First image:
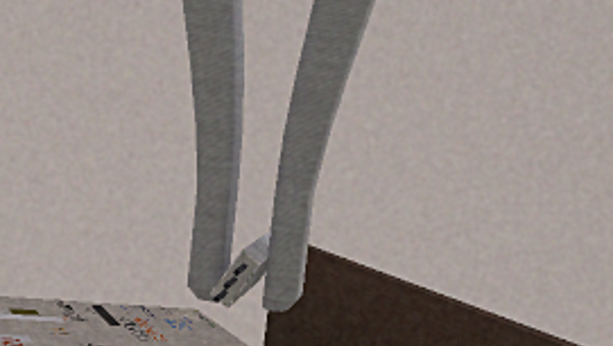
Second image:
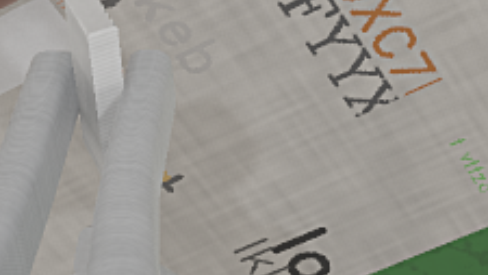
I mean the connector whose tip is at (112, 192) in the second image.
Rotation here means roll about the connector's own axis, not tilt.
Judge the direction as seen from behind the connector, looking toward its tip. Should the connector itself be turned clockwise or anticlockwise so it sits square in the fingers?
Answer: clockwise

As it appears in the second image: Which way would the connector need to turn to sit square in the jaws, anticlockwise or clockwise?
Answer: clockwise

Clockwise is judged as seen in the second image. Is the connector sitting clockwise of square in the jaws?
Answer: no

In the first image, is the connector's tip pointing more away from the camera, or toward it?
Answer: toward
